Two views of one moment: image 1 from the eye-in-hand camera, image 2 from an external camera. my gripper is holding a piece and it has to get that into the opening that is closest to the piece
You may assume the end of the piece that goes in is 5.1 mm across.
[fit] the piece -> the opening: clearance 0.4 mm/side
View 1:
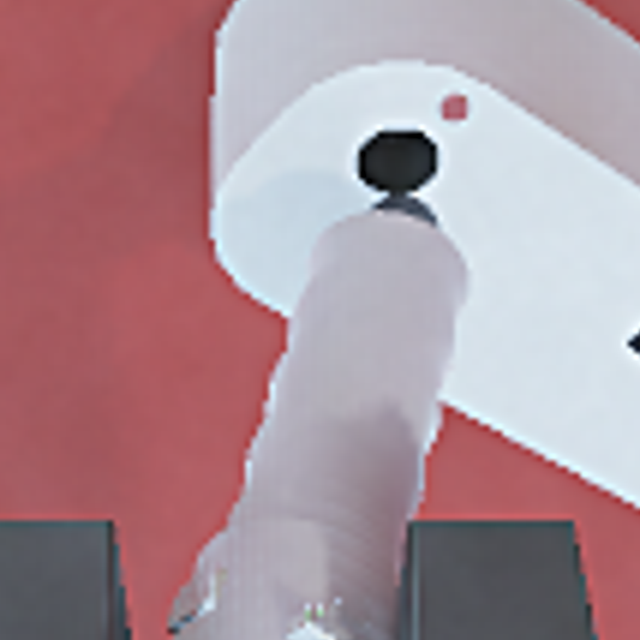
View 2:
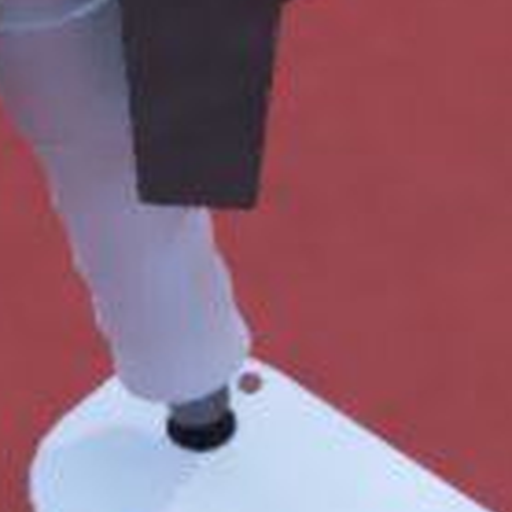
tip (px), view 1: (403, 224)
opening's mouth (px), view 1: (398, 161)
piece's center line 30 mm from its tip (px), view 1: (312, 558)
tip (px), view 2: (200, 403)
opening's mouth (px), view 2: (201, 424)
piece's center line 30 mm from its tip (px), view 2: (98, 117)
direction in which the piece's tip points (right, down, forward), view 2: [0.22, 0.70, 0.68]
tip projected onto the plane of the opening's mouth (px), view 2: (202, 440)
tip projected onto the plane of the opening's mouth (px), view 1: (400, 180)

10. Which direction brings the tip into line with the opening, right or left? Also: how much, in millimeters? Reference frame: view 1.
left, 0.1 mm

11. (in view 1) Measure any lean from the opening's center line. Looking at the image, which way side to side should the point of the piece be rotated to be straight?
Left

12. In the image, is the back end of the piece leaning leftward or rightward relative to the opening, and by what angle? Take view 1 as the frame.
Leftward, 12°

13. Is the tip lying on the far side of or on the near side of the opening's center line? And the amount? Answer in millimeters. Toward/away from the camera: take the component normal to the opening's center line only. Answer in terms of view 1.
far side, 1.6 mm

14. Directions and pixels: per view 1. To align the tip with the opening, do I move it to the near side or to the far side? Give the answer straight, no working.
near side

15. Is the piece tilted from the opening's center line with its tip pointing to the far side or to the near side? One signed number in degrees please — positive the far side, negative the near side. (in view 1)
5

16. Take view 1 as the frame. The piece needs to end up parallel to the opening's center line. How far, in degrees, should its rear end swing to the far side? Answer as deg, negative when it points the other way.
5

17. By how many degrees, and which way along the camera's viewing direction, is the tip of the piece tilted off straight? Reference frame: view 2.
5° toward the camera
